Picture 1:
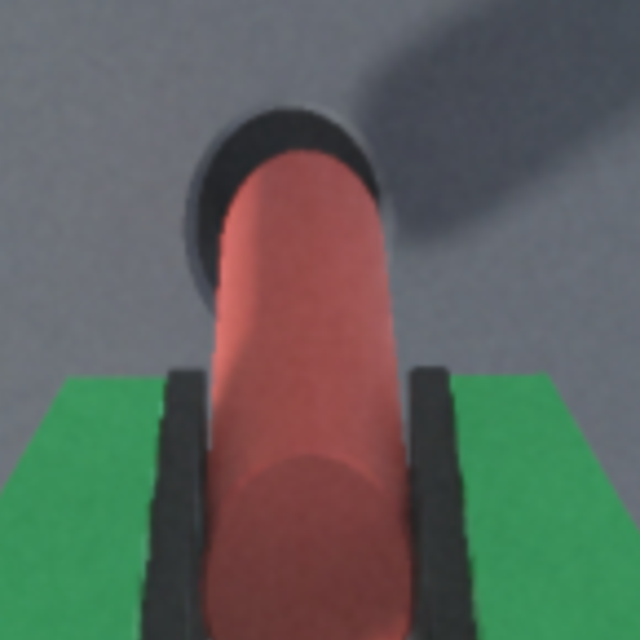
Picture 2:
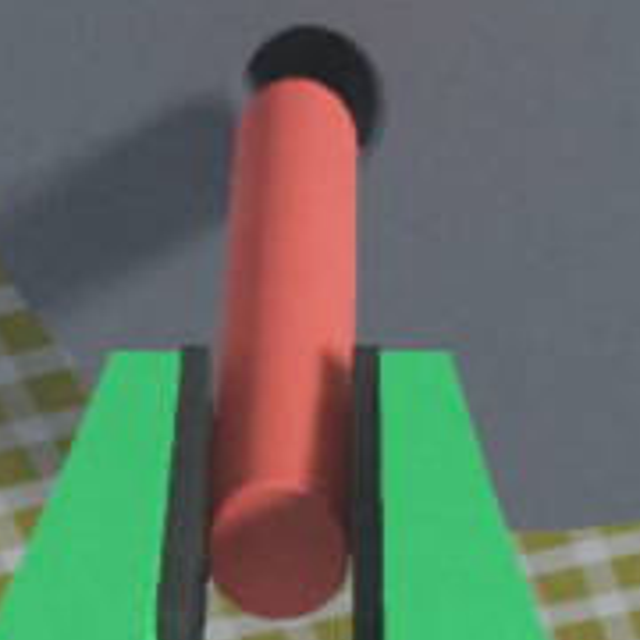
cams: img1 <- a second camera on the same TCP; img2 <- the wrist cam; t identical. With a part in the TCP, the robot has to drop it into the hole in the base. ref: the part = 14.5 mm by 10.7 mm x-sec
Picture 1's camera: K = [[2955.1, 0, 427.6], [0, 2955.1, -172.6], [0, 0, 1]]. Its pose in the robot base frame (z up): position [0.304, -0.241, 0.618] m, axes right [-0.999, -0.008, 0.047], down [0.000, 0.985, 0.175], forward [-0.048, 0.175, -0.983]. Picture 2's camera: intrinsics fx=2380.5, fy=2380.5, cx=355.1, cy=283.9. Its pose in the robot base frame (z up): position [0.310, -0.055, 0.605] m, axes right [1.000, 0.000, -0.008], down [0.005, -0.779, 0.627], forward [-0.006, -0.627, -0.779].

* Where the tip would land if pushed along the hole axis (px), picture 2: (298, 108)
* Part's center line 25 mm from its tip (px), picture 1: (305, 392)
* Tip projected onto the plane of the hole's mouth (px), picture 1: (302, 228)
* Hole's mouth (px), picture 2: (308, 108)
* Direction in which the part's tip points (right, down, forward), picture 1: [-0.05, -0.17, 0.98]
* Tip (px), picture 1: (303, 255)
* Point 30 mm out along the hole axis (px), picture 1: (290, 388)
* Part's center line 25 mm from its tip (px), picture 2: (288, 323)
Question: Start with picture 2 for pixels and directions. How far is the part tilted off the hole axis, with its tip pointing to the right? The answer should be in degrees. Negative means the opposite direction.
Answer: 0.0
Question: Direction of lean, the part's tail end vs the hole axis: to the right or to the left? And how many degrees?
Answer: 0.0°
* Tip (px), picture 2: (296, 144)
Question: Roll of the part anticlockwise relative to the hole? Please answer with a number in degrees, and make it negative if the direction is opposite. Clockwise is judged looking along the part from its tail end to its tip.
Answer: 0.0
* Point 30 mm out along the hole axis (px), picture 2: (299, 317)
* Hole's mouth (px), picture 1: (289, 228)
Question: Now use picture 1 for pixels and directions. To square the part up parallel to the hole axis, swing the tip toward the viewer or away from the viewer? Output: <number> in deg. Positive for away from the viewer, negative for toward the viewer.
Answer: 0.0
